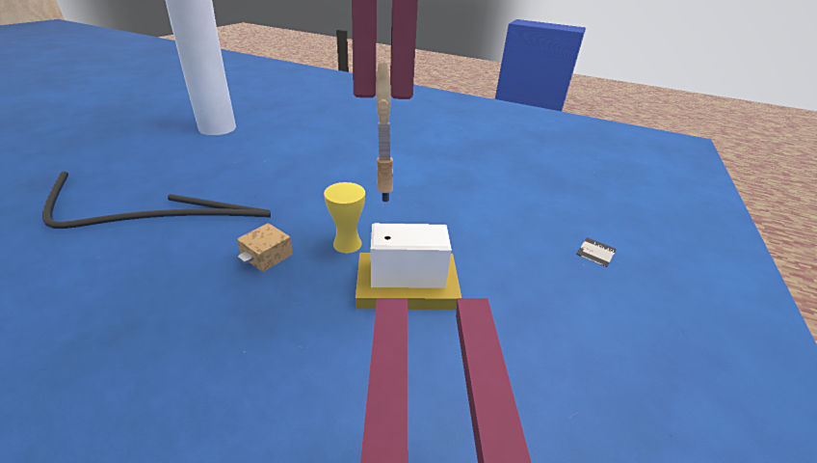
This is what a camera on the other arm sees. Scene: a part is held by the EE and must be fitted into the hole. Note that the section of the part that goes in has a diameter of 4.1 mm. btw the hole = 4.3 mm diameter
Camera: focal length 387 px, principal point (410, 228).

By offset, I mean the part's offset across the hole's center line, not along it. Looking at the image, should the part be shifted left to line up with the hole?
No
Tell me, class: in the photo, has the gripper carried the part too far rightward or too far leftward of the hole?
It has carried it too far leftward.
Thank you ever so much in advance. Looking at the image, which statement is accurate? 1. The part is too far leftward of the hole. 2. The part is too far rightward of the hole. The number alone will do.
1
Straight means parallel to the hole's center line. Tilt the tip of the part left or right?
Left
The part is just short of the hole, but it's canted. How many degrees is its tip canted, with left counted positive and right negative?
-2°
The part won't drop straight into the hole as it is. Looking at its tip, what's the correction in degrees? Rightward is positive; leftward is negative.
-2°
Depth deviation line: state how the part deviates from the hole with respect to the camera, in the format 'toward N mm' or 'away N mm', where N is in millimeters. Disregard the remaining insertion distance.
away 3.2 mm
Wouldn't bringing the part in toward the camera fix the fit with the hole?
Yes
